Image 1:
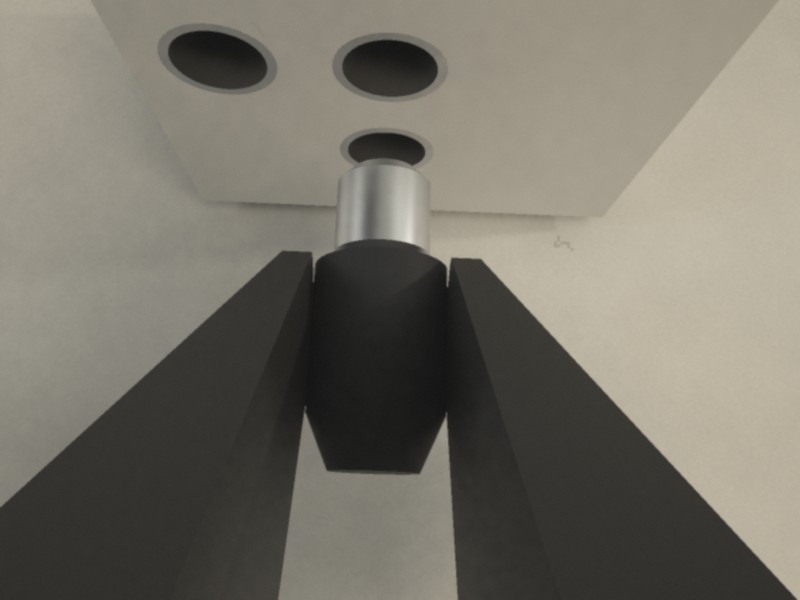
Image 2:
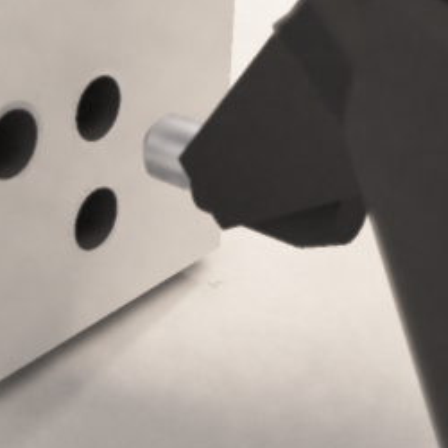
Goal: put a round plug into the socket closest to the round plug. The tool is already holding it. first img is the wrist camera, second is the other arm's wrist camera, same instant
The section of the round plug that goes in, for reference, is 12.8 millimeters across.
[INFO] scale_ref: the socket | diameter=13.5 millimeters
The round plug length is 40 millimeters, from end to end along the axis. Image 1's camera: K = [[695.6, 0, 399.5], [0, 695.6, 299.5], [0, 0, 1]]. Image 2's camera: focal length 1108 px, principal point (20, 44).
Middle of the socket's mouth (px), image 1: (390, 69)
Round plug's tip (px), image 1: (385, 173)
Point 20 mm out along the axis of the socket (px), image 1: (385, 201)
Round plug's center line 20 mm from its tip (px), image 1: (379, 313)
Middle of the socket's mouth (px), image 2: (98, 108)
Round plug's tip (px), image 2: (157, 142)
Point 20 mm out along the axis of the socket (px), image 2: (181, 136)
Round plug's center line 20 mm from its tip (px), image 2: (248, 174)
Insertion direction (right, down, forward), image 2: [-0.71, -0.22, 0.67]
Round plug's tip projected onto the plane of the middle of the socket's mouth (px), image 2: (97, 121)
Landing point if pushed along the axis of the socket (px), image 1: (388, 81)

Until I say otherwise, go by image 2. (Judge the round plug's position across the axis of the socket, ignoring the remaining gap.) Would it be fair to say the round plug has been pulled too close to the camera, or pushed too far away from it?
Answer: pushed

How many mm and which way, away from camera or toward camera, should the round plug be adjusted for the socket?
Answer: 1.2 mm toward the camera.

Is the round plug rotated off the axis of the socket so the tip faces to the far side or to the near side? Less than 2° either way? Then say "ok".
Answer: ok

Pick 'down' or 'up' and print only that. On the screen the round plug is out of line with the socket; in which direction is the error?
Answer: down
